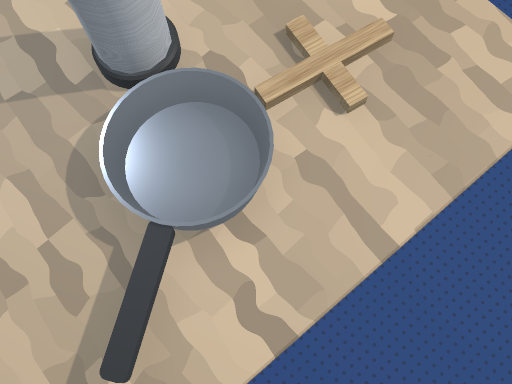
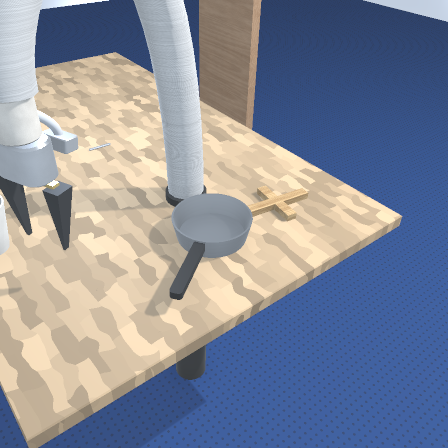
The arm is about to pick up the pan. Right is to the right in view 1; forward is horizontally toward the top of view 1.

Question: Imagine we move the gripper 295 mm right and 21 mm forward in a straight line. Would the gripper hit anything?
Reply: No
